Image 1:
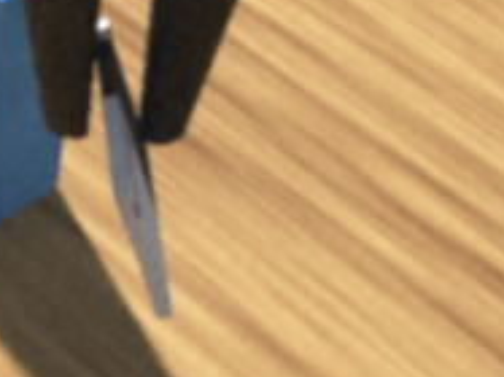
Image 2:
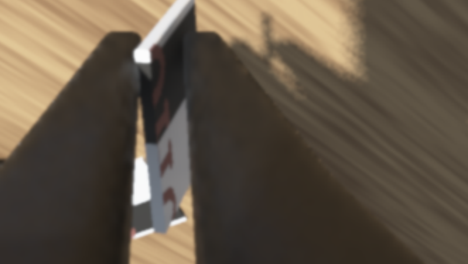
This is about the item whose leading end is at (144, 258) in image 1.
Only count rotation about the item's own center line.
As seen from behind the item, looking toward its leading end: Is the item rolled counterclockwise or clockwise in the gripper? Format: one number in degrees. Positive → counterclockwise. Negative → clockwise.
-17.8
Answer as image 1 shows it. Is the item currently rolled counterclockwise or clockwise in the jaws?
counterclockwise
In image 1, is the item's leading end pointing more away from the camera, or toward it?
toward
